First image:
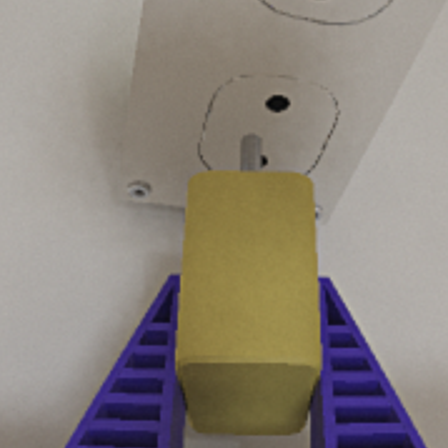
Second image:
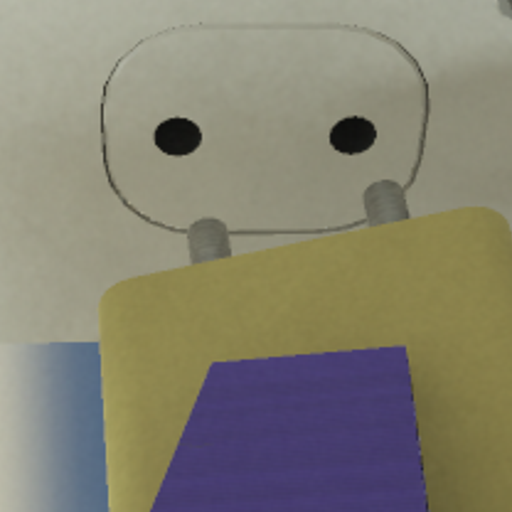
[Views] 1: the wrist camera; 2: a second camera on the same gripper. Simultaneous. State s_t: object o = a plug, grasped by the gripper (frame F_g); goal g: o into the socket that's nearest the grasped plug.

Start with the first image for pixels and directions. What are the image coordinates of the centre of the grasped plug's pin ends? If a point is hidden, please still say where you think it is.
(251, 168)

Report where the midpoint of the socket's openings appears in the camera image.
(266, 133)

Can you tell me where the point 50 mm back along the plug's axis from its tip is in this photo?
(248, 387)

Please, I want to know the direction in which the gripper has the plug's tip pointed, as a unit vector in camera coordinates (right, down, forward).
[0.01, -0.88, 0.48]

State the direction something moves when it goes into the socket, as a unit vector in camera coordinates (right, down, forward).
[-0.01, -0.86, 0.51]

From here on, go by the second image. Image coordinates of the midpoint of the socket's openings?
(266, 136)

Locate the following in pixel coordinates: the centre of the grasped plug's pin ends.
(294, 211)

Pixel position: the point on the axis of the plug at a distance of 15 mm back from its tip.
(313, 312)

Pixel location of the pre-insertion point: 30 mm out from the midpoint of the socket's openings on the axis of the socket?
(289, 335)

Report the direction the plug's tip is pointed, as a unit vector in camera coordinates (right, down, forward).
[-0.14, -0.77, 0.62]

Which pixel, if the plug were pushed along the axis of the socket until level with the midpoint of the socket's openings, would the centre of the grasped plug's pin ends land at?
(287, 159)

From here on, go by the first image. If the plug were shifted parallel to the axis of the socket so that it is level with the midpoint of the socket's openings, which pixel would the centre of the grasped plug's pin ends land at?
(250, 139)

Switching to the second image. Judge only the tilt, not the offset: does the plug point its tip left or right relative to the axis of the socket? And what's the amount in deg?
Left, 2 degrees

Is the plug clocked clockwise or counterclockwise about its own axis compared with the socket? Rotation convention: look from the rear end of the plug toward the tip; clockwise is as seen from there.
Counterclockwise

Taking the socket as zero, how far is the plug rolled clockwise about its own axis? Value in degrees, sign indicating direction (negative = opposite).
-13

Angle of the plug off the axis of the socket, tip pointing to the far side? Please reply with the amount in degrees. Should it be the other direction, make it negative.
-1

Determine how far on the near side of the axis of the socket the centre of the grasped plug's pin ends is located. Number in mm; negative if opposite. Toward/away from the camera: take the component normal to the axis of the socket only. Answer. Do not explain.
-3.5

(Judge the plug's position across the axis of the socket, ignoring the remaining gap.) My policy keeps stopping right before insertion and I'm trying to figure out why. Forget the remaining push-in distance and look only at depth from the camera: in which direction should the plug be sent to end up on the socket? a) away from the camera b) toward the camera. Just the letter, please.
b

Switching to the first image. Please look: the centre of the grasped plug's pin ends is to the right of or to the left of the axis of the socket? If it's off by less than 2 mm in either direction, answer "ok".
Left

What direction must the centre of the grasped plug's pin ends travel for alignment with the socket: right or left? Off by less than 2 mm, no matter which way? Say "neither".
Right
